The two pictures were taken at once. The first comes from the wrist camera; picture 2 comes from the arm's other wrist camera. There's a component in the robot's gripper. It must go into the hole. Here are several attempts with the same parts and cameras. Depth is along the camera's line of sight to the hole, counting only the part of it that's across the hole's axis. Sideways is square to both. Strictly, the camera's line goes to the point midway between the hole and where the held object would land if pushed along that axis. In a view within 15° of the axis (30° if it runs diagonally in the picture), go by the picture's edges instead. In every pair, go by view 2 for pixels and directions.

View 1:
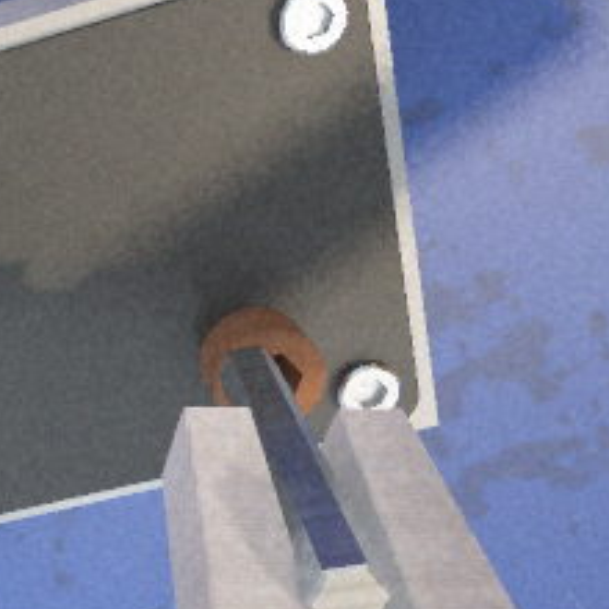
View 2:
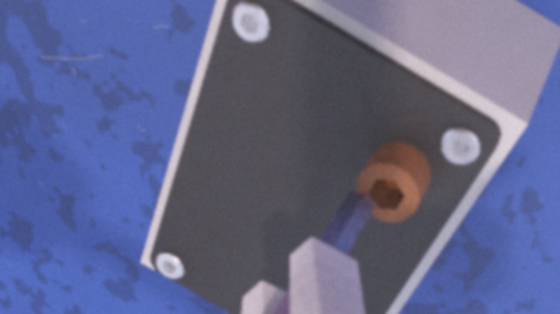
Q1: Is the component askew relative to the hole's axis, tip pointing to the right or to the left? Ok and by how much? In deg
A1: 0 degrees

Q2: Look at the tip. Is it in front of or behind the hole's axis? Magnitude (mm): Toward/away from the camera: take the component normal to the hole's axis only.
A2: Behind, 2.5 mm

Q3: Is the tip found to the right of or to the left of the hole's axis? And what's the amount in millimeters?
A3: Left, 3.1 mm

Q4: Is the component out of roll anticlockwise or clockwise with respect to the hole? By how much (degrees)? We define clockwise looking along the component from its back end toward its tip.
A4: Clockwise, 1 degree

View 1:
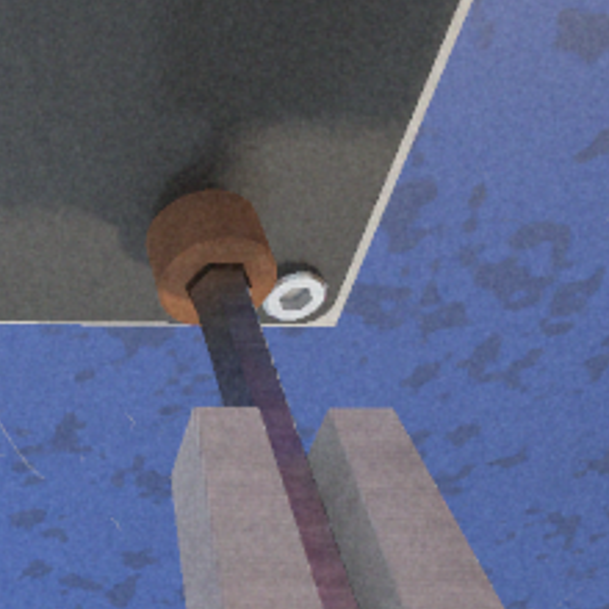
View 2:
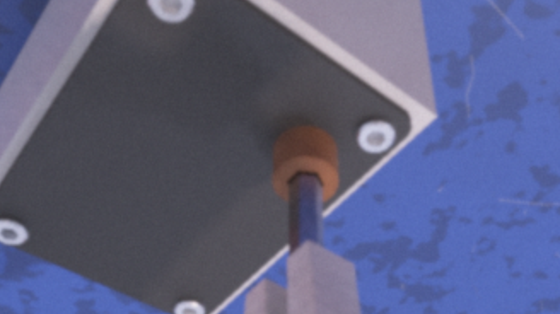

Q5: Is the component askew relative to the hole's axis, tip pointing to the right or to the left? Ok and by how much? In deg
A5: 0 degrees

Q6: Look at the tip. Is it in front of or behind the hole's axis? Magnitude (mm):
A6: 0.0 mm

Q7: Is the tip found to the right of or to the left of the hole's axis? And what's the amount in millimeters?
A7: 0.0 mm

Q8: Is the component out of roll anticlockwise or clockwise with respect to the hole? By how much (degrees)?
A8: 0 degrees

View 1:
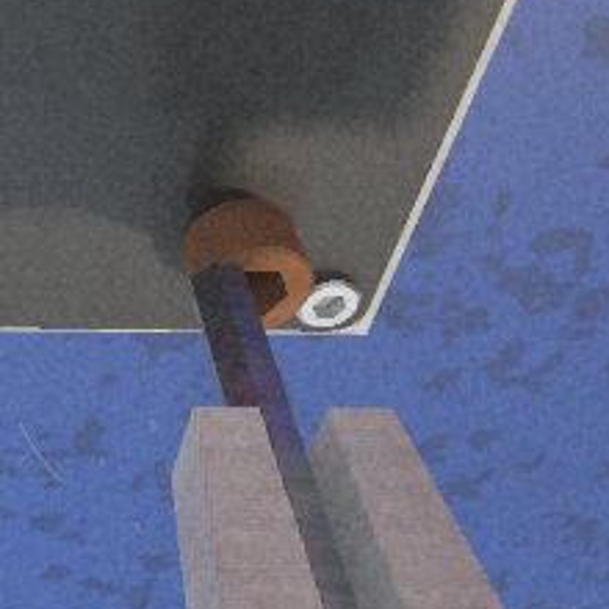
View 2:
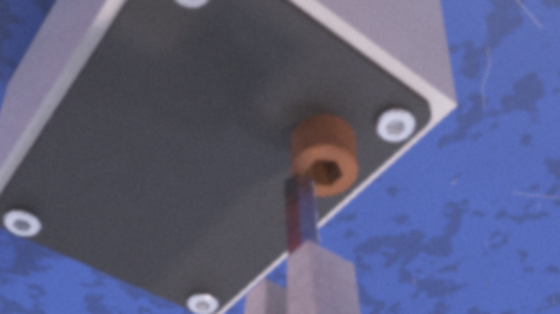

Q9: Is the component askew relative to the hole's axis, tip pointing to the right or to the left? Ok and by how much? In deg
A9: Left, 2 degrees

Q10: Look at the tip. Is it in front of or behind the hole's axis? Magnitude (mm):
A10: Behind, 2.1 mm

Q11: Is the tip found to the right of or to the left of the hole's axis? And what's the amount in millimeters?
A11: Left, 4.2 mm

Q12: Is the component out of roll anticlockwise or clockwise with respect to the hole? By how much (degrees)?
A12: Clockwise, 14 degrees

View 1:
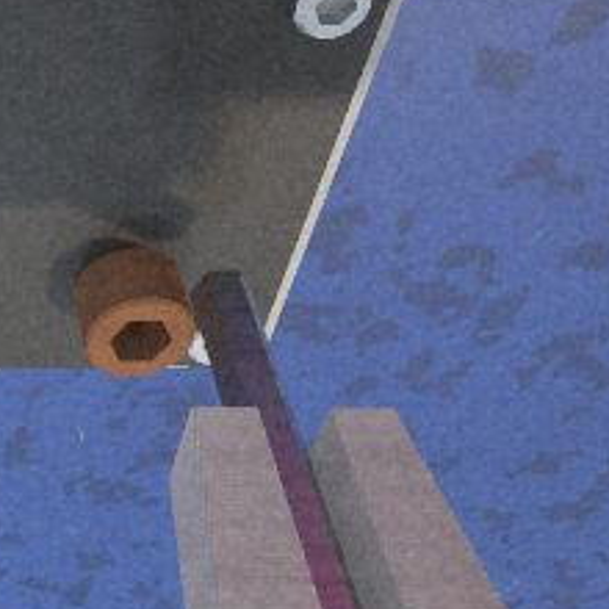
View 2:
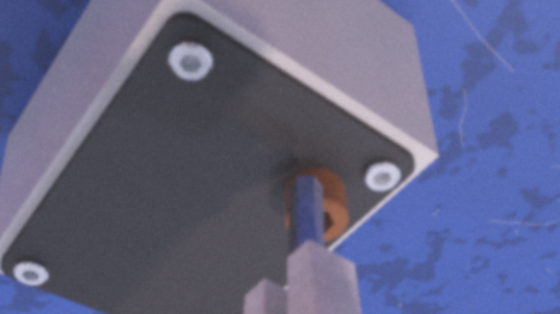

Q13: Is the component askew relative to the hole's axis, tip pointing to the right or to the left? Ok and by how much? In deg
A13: Right, 2 degrees

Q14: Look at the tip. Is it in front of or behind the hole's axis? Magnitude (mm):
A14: In front, 9.6 mm

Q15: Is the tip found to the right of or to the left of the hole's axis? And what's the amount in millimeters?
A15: Left, 1.5 mm

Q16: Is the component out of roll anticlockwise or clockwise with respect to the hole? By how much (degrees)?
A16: Anticlockwise, 8 degrees
